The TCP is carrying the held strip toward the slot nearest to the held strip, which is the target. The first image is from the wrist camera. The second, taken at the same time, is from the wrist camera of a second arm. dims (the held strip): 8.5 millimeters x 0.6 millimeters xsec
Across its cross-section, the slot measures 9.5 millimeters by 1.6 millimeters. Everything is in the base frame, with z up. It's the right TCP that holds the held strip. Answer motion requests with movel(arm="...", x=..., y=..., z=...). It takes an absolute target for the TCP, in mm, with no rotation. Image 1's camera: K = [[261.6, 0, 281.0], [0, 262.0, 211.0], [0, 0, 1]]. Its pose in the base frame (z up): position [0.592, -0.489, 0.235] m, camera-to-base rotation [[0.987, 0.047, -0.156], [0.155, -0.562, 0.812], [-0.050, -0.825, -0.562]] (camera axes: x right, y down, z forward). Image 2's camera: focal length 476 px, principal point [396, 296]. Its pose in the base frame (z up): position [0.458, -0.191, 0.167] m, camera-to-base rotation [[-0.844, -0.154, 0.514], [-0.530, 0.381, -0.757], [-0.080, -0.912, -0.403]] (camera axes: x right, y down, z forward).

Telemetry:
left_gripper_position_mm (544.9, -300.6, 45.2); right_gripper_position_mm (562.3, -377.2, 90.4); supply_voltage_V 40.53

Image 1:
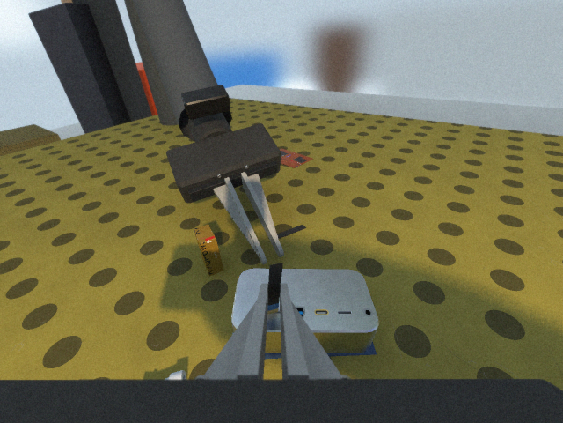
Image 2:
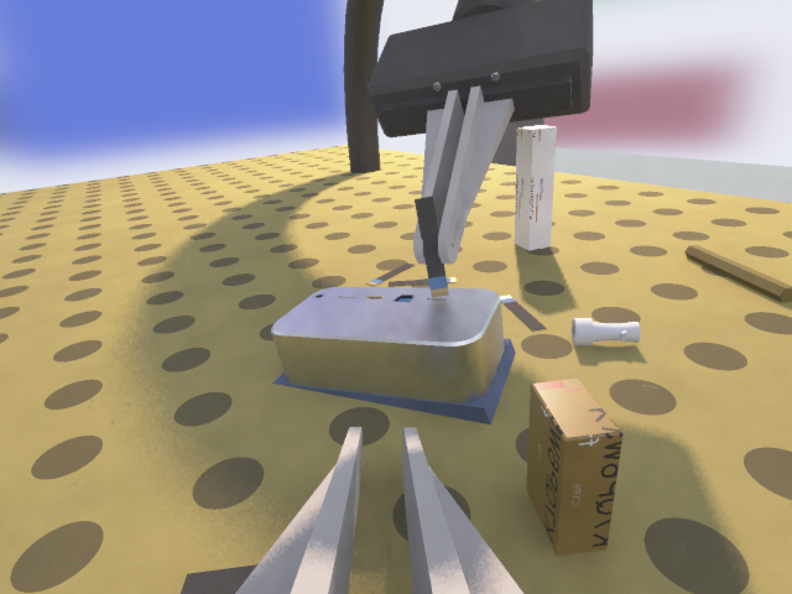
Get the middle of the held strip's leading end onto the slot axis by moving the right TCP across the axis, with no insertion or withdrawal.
movel(arm="right", x=563.7, y=-375.6, z=90.3)
